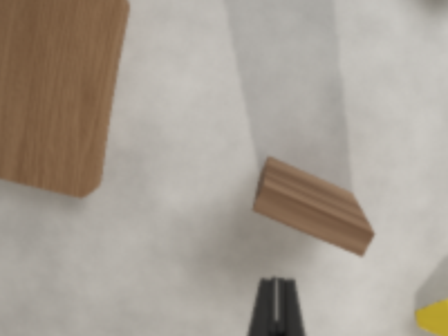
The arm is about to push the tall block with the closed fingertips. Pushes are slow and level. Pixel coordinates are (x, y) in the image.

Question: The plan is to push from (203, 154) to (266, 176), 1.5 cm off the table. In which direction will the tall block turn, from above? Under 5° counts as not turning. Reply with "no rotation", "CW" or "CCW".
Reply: no rotation
